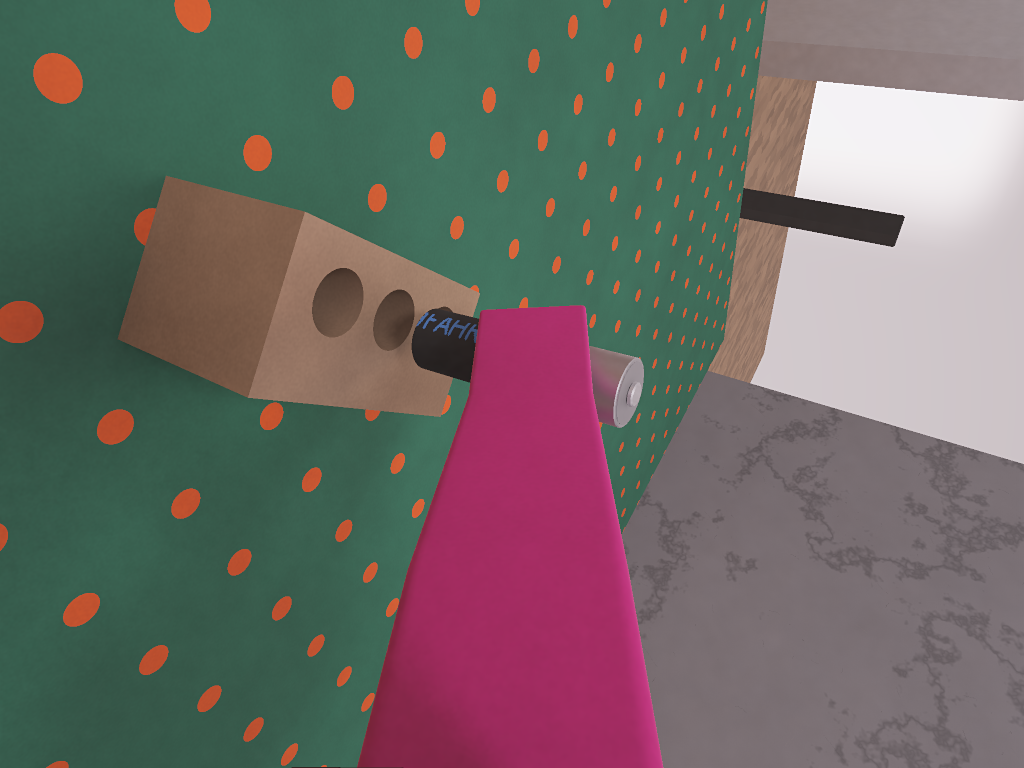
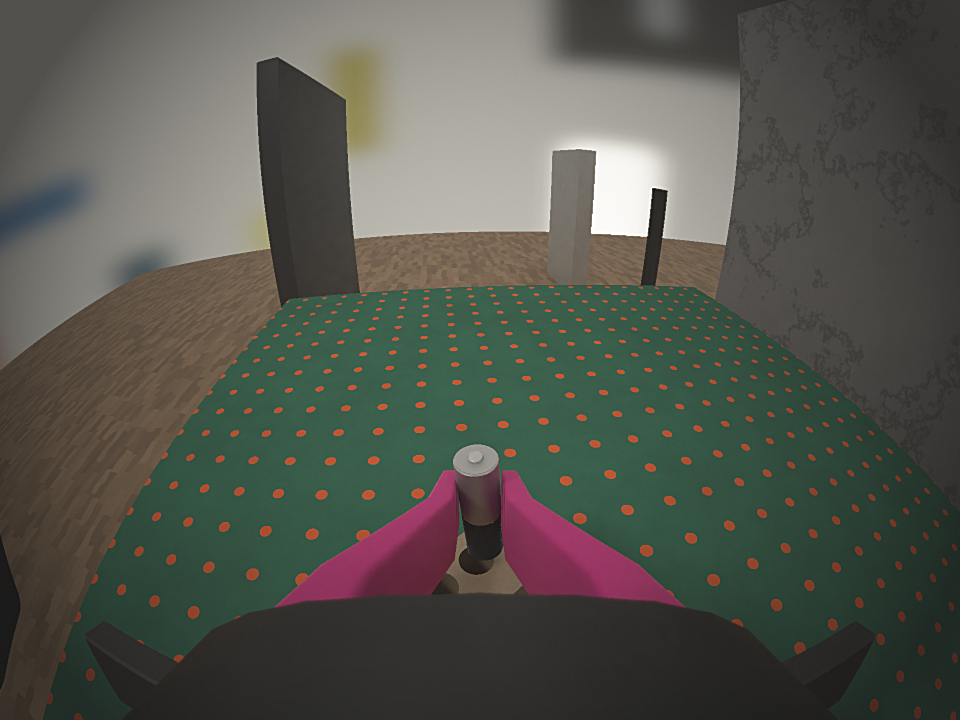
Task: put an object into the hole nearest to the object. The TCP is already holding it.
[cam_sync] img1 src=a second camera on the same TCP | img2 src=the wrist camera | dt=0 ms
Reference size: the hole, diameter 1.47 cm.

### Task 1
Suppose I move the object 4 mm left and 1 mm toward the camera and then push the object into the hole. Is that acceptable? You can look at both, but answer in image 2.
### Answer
No. Tilt the object's back end 3.8° right, pivoting on its leading end. Then make that move, and push it straight in.
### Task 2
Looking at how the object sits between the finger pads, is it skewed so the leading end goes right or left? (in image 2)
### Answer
Right
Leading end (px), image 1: [430, 338]
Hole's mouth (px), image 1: [394, 320]
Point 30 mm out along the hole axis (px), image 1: [503, 356]
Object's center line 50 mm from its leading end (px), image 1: [630, 393]
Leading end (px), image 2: [485, 546]
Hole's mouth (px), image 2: [476, 559]
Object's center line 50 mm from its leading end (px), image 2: [475, 458]
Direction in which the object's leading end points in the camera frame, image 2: [0.07, 0.87, 0.49]
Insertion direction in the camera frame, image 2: [0.00, 0.87, 0.49]
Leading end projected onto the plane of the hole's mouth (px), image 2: [484, 556]
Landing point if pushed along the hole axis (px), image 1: [401, 328]
